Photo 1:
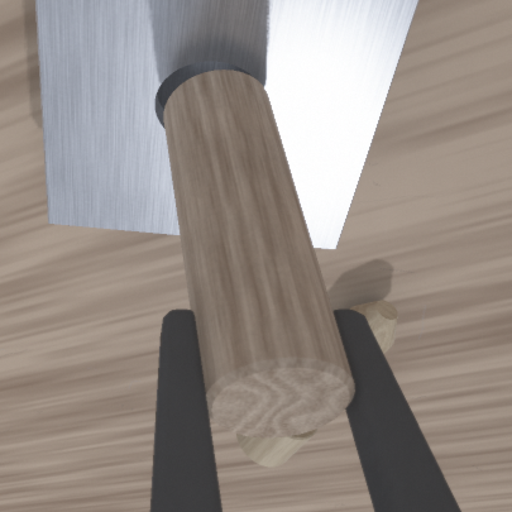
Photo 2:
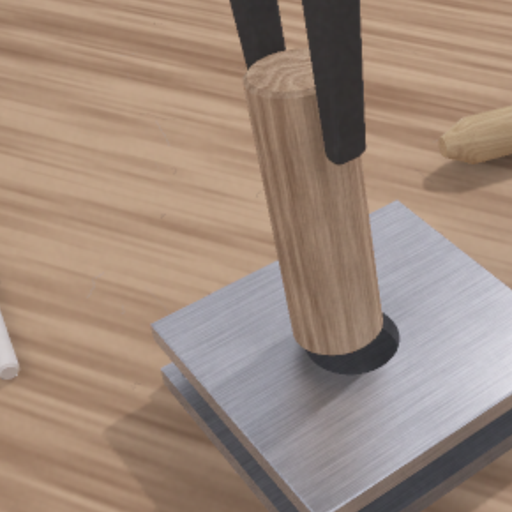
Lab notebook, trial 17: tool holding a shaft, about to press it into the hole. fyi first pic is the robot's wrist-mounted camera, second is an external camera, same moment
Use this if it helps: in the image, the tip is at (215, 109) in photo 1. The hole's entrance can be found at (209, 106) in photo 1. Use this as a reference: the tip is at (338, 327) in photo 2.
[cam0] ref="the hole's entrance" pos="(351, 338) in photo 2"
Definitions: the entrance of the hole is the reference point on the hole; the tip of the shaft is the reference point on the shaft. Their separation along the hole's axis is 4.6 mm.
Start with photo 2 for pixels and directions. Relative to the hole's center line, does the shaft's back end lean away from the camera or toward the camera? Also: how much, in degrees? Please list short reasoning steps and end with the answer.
If it were straight, the shaft would be seen about 44° from end-on
It's seen about 51° from end-on
Its back end leans 51 - 44 = 7° away from the camera, so its tip points toward the camera
So: away, 7 deg
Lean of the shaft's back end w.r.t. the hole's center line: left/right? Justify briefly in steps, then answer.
Tip at (338, 327)
50 mm back along its center line: (306, 135)
If it were straight, that would be at (328, 149)
The difference has a component of 22.1 px left
At about 5.1 px/mm, that's 22.1 / 5.1 = 4.3 mm
Its back end leans asin(4.3 / 50) = 5° that way, so its tip points right
So: left
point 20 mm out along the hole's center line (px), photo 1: (207, 174)
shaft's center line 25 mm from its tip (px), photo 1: (235, 200)
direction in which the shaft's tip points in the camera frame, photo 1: [0.00, -0.70, 0.71]
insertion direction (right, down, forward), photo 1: [0.14, -0.70, 0.70]
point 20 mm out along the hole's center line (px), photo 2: (349, 275)
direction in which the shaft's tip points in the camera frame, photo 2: [0.10, 0.81, 0.58]
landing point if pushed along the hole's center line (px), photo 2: (339, 341)
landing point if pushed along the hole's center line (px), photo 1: (216, 94)
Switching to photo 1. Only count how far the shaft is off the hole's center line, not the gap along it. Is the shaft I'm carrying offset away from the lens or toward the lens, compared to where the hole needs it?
It's offset toward the lens.
